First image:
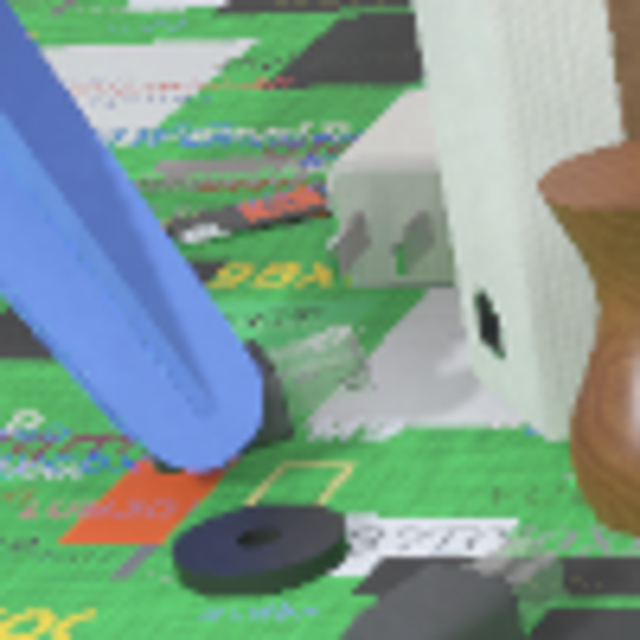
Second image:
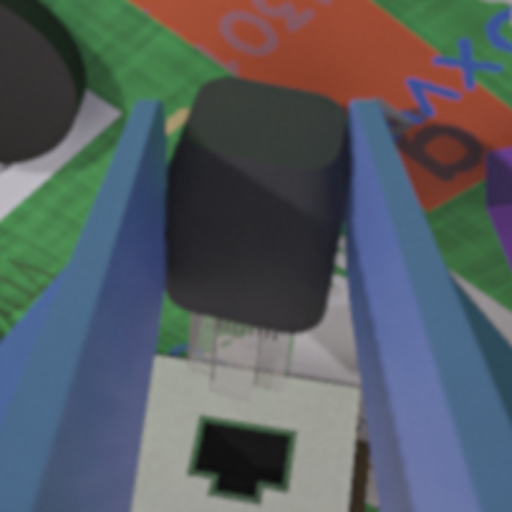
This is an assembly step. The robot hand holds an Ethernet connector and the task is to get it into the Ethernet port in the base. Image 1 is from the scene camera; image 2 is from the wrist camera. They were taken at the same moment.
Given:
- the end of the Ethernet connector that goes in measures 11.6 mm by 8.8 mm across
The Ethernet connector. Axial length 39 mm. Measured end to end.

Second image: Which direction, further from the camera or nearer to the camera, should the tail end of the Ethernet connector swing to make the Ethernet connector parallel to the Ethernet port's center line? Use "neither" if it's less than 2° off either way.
Nearer
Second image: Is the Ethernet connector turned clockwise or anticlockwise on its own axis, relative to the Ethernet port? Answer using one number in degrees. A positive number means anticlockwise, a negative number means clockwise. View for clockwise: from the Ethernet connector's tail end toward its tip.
-3
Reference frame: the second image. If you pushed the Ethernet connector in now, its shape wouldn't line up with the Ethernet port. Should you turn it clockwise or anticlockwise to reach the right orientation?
Turn it anticlockwise.
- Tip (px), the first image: (360, 360)
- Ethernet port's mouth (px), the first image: (489, 327)
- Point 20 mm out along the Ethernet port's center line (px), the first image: (377, 356)
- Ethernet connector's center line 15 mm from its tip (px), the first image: (275, 388)
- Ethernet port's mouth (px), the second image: (242, 452)
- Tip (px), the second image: (240, 359)
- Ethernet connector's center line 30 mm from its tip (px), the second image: (259, 182)
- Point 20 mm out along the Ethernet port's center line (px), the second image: (242, 372)
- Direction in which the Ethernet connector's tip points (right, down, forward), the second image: [-0.06, 0.81, 0.59]
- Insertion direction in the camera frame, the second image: [0.00, 0.77, 0.64]
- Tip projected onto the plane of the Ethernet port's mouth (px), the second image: (241, 453)
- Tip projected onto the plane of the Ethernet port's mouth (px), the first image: (489, 327)
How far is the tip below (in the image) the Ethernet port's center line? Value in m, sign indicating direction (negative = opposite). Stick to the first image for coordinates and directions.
0.0000
